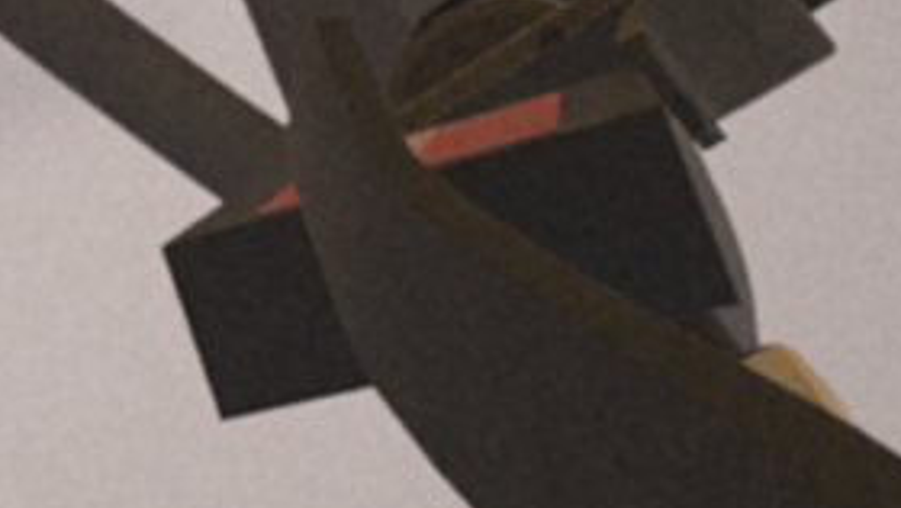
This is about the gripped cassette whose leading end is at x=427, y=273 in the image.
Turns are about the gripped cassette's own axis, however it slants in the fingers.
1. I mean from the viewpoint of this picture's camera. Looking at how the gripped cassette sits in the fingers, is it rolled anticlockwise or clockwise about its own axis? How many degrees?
16° clockwise

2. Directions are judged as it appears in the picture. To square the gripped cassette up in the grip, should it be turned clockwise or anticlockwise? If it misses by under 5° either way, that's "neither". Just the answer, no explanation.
Anticlockwise
